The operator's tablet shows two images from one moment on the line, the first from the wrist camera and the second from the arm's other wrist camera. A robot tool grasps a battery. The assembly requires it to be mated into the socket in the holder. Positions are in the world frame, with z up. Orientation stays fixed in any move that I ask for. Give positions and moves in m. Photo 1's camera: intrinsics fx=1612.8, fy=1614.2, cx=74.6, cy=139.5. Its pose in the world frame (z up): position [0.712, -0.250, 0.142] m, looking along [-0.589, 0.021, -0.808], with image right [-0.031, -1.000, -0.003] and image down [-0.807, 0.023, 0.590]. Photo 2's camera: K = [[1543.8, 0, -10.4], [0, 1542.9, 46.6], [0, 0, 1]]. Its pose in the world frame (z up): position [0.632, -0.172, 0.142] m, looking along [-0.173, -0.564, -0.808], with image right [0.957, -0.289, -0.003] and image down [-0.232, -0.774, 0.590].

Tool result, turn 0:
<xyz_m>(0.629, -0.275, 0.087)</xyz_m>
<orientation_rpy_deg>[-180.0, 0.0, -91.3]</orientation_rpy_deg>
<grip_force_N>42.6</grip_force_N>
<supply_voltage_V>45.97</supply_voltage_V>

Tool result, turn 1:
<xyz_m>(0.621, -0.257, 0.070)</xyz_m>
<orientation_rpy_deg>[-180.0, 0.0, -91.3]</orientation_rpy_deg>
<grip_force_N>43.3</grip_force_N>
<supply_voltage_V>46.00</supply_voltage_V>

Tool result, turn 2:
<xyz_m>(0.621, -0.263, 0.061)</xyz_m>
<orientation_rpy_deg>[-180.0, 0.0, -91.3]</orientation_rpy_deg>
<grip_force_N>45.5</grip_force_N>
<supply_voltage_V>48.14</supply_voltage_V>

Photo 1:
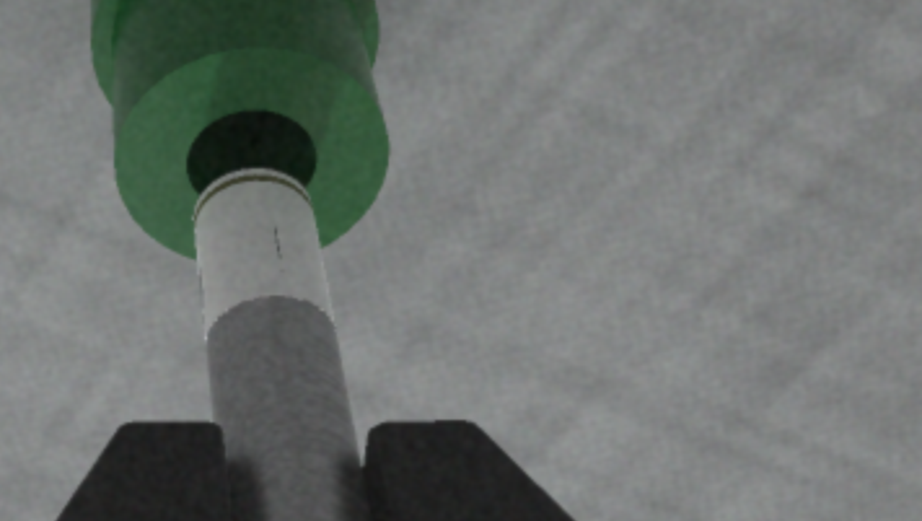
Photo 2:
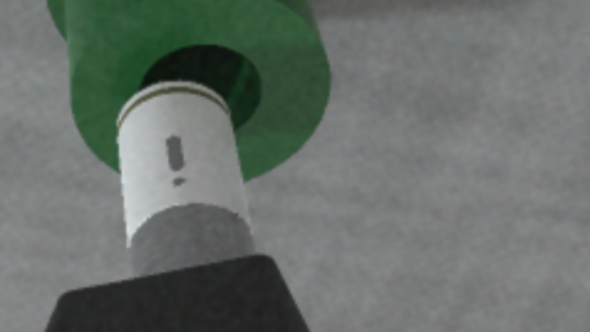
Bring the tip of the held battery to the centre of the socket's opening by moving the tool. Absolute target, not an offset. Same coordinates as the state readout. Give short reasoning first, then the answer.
Now at (0.621, -0.263, 0.061)
Move by (0.003, 0.000, -0.004)
x: 0.621 + 0.003 = 0.624
y: -0.263 + 0.000 = -0.263
z: 0.061 - 0.004 = 0.057
=> (0.624, -0.263, 0.057)
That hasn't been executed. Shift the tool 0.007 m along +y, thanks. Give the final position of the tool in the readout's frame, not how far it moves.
(0.621, -0.256, 0.061)
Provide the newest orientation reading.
[-180.0, 0.0, -91.3]
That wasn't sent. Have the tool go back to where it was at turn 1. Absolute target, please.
(0.621, -0.257, 0.070)
